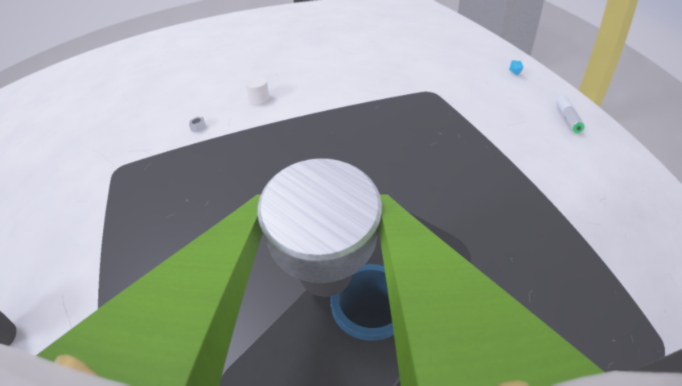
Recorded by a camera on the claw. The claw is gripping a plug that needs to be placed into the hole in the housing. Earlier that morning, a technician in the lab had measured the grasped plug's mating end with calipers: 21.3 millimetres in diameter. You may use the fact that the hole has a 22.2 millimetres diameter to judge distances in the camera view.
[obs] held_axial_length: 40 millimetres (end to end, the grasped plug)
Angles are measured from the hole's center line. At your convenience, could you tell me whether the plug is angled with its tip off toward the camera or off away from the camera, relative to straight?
Away
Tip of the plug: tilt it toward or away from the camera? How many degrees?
Toward, 7°
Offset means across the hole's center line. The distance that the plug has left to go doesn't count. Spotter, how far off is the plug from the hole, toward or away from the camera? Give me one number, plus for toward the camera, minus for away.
-6.7 mm
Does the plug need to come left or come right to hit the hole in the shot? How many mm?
Right, 15.7 mm
